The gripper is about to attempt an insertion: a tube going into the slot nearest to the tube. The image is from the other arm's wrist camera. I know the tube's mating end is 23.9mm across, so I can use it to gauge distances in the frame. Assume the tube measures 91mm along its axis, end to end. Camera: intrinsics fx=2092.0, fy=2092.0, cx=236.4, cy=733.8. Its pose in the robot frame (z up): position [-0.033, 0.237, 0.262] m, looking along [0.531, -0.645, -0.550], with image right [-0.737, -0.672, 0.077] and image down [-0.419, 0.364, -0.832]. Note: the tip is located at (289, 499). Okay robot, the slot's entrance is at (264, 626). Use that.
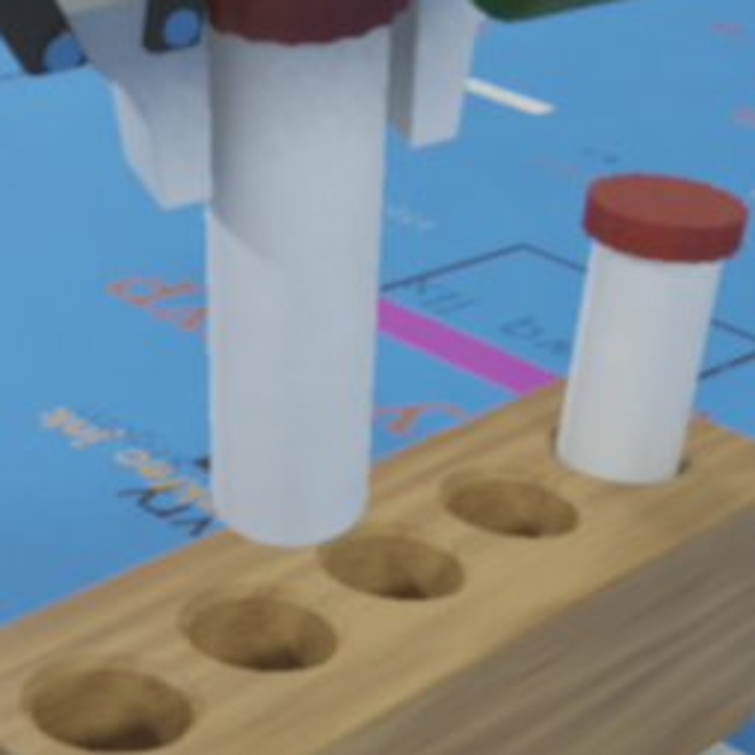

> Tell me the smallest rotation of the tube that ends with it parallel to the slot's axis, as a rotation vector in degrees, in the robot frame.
[13, 6, 0]
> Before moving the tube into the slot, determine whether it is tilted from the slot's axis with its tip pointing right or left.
right
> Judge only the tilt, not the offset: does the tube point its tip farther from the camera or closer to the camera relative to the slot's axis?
farther
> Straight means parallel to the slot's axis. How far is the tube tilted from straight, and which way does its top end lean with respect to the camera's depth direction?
14 degrees, top end toward the camera
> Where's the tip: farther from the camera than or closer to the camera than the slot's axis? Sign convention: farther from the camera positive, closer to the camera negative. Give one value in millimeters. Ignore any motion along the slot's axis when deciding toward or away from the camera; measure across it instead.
-6
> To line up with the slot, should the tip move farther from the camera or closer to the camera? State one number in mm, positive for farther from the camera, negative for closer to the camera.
6
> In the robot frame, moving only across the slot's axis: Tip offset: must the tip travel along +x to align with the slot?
yes
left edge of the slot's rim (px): (189, 618)
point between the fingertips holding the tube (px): (291, 146)
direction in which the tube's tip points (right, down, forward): [0.01, 0.68, 0.73]
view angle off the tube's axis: 49°
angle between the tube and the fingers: 0°
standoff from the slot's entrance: 27 mm
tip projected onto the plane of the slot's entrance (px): (274, 646)
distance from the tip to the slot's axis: 6 mm
